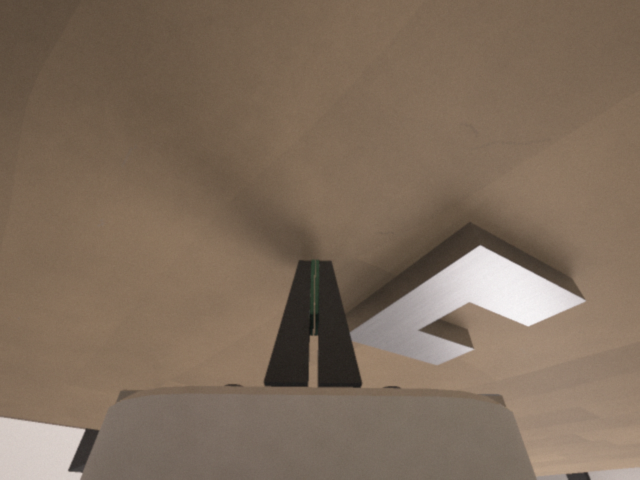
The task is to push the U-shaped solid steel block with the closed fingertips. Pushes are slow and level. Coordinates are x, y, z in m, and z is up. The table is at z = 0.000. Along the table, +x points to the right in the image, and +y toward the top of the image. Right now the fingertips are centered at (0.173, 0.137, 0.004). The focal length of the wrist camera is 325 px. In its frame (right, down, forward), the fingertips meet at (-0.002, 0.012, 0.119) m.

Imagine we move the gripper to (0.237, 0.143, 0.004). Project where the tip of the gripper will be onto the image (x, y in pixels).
(497, 263)

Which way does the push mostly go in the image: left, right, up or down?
right

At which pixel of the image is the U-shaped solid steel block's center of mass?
(444, 307)

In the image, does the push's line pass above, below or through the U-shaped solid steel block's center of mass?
Above it

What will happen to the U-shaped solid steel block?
It slides, and turns clockwise by about 30° (seen from above).

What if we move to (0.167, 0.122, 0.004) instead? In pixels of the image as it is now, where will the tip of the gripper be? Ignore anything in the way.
(301, 295)

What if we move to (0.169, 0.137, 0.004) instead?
(304, 272)

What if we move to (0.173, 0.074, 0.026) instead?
(315, 390)

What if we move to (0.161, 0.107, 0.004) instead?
(288, 313)

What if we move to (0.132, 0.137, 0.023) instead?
(189, 317)
